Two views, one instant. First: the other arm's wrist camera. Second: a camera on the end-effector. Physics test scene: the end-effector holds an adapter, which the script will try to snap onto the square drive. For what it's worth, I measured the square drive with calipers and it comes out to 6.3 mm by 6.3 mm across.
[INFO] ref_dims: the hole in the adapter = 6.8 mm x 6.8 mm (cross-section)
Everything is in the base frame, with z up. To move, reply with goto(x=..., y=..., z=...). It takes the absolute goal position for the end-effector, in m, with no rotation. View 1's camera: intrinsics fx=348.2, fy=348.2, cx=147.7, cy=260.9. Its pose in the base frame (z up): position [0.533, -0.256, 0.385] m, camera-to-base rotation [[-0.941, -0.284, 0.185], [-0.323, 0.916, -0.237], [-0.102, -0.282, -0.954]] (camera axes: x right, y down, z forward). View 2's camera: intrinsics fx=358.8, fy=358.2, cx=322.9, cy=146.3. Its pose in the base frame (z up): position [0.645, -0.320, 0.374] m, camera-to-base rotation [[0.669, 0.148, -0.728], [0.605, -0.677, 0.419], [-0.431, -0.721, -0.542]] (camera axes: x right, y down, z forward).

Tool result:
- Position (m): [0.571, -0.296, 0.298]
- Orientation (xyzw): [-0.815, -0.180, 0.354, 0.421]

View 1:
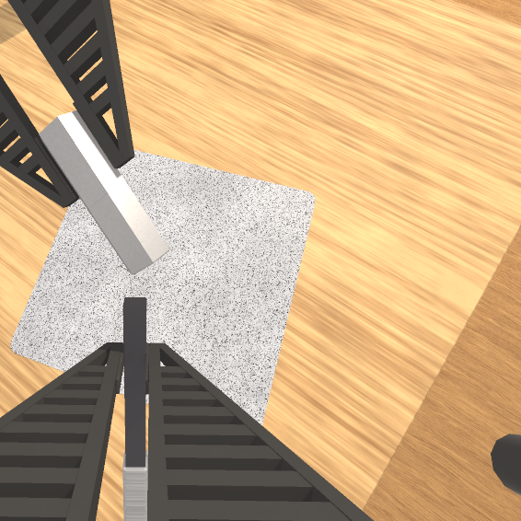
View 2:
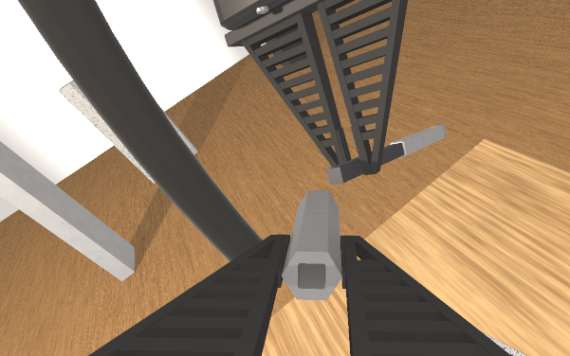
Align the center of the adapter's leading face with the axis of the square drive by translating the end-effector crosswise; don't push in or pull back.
goto(x=0.572, y=-0.290, z=0.306)
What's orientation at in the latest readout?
[-0.815, -0.180, 0.354, 0.421]
